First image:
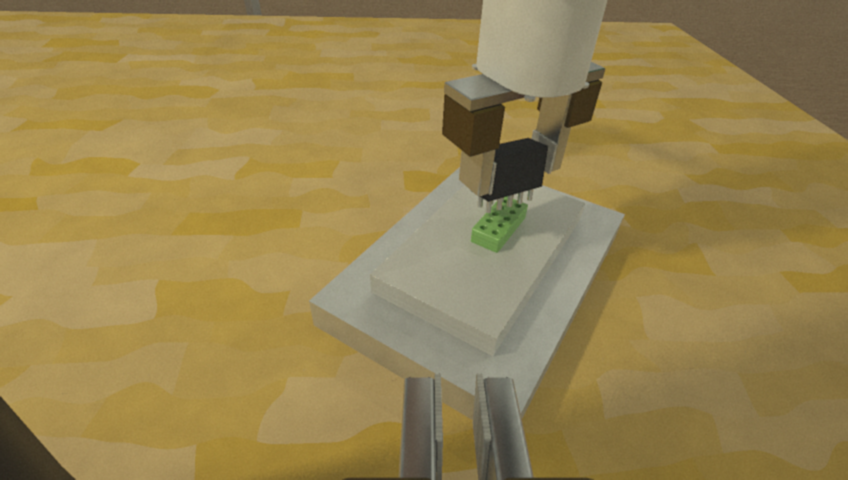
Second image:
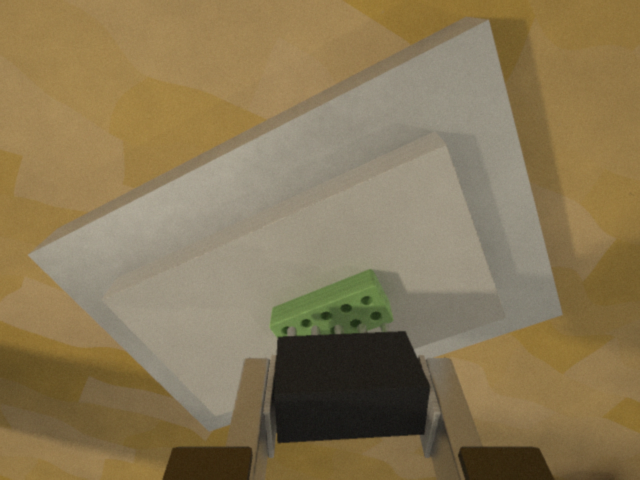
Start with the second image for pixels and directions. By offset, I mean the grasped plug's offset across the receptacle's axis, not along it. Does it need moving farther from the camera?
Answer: Yes.
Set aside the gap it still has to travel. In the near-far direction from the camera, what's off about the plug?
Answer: It's too near the camera.
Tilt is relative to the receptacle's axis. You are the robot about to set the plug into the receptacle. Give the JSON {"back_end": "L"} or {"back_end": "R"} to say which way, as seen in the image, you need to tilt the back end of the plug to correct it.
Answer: {"back_end": "L"}
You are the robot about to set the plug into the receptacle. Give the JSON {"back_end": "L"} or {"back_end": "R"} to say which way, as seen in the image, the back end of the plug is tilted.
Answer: {"back_end": "R"}
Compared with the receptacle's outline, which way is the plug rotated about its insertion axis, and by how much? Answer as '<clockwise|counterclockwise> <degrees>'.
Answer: clockwise 26.4
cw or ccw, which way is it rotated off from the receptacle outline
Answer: cw
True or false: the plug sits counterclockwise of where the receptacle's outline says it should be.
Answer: False.
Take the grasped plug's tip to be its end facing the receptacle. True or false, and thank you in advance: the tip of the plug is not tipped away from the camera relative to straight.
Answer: False
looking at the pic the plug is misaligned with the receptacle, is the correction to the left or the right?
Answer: to the left
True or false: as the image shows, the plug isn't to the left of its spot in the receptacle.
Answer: True
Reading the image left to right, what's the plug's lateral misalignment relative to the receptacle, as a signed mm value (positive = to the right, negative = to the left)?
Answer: +2.4 mm
